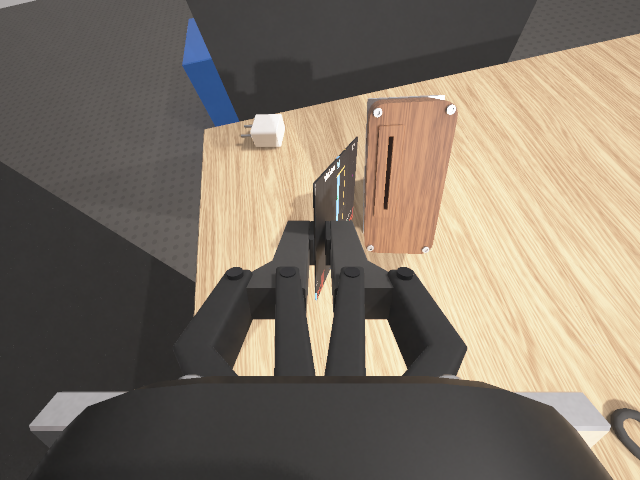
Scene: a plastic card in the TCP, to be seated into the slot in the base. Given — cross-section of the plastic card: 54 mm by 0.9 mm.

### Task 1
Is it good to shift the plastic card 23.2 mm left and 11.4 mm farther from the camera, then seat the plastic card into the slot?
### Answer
Not yet. That move goes the wrong way. Tilt the plastic card's back end 9 degrees right, pivoting on its tip. Turn it 3 degrees counterclockwise, as seen from its back end. Move the plastic card 23.2 mm right and 11.4 mm farther from the camera. Then slide it straight in.
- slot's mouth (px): (387, 175)
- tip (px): (354, 179)
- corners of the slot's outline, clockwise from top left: (388, 136), (393, 136), (387, 209), (383, 209)
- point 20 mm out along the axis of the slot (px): (390, 184)
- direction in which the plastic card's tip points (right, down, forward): [0.29, -0.50, 0.81]
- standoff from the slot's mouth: 33.0 mm
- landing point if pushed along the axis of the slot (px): (355, 166)
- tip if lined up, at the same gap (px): (392, 191)
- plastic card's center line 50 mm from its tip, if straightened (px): (352, 211)
